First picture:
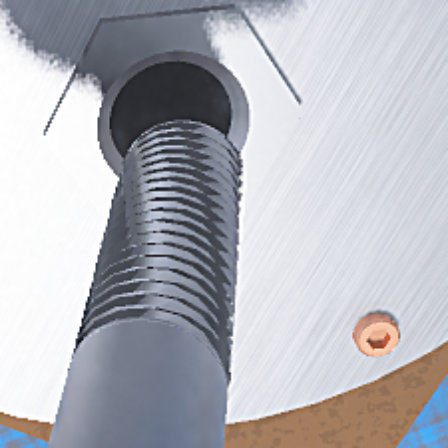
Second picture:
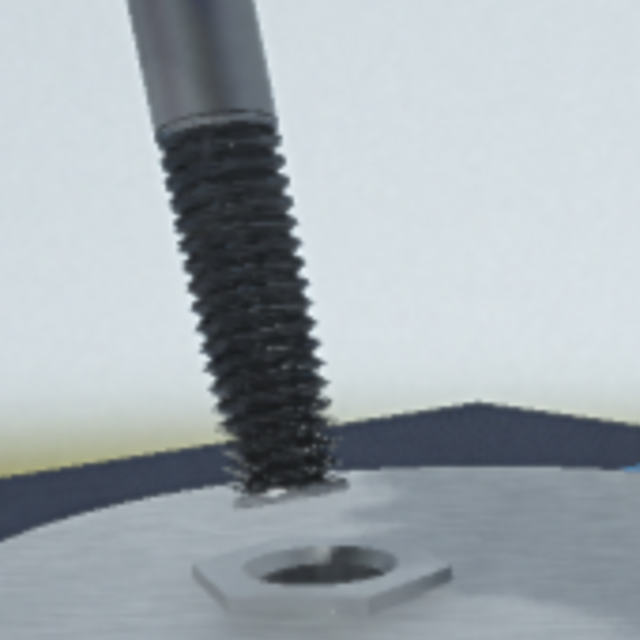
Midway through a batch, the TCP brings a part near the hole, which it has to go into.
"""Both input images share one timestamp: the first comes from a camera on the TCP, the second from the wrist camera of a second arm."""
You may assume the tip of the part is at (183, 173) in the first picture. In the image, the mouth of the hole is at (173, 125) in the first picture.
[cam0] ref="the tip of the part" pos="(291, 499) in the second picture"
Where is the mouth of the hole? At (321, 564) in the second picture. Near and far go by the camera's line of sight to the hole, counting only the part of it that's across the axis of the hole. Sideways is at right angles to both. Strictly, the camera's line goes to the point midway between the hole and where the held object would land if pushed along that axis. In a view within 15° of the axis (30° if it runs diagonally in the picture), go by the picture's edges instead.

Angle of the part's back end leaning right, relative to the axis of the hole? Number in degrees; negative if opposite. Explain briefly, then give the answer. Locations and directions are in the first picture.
Leading end at (183, 173)
50 mm back along its center line: (143, 405)
If it were straight, that would be at (283, 376)
The difference has a component of 138.8 px left
At about 10.69 px/mm, that's 138.8 / 10.69 = 13.0 mm
Its back end leans asin(13.0 / 50) = 15° that way, so its leading end points right
Answer: -15

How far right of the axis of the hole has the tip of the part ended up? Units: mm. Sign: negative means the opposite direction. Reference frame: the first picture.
-1.7

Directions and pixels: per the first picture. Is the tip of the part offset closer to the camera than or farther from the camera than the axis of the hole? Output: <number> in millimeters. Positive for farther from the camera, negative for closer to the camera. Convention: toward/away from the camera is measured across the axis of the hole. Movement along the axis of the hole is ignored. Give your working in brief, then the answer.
The first picture: leading end at (183, 173), hole at (173, 125)
The second picture: leading end at (291, 499), hole at (321, 564)
Let g be the gap along the axis, d the offset away from the first picture's camera, and s the offset to the right in the first picture
s ≈ -1.7 mm
In the first picture it looks 6.1 mm out along the axis: 0.39 g + 0.92 d + 0.01 s = 6.1
In the second picture it looks 8.7 mm out along the axis: 0.97 g - 0.17 d - 0.2 s = 8.7
Solving: g = 9.1 mm, d = 2.8 mm
Answer: +2.8
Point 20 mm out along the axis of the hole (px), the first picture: (203, 181)
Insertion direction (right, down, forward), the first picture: [-0.01, -0.40, 0.92]
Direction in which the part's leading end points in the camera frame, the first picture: [0.24, -0.47, 0.85]
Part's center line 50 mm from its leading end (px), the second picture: (212, 105)
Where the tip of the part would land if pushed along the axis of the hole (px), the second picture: (296, 567)
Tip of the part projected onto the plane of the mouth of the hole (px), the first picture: (170, 148)

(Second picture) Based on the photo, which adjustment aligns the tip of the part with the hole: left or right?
Right
